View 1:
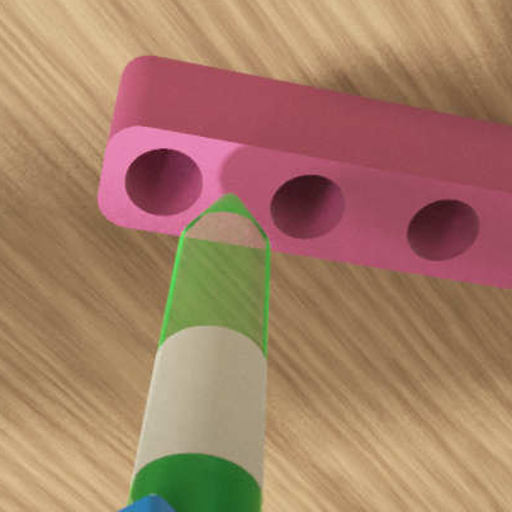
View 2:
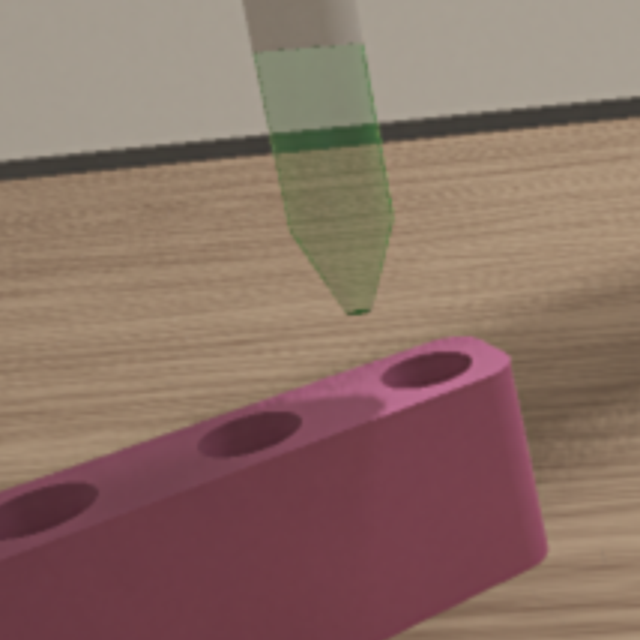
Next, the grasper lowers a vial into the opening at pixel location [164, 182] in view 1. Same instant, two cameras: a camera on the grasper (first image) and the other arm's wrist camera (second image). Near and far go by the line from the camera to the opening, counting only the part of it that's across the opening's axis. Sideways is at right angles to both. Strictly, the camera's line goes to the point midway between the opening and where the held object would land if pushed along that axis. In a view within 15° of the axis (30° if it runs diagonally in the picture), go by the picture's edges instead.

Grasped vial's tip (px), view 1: (229, 201)
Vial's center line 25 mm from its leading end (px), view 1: (222, 263)
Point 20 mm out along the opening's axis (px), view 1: (161, 220)
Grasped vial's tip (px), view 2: (359, 312)
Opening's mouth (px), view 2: (426, 369)
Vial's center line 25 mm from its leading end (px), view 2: (338, 201)
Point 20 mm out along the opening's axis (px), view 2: (408, 293)
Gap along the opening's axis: 23.1 mm
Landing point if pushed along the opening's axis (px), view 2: (383, 404)
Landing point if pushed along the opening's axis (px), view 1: (226, 159)
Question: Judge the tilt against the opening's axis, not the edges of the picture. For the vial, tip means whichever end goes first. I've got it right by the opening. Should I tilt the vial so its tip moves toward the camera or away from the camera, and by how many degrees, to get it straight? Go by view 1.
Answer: Tip away from the camera, 3°
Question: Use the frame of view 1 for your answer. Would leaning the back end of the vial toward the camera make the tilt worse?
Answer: No
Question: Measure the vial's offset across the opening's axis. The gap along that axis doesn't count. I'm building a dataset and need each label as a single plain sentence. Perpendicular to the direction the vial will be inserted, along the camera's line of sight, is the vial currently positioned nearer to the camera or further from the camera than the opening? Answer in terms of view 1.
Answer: It is positioned nearer to the camera.
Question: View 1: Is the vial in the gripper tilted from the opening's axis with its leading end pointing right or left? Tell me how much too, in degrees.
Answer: 6° right
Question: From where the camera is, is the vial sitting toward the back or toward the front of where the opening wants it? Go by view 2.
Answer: front
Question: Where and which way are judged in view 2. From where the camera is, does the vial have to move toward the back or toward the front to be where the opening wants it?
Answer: back
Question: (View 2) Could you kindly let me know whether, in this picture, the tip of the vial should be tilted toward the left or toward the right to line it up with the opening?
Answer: The tip should be tilted toward the right.
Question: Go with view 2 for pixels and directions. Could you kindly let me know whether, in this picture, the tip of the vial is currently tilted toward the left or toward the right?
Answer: The tip is tilted toward the left.
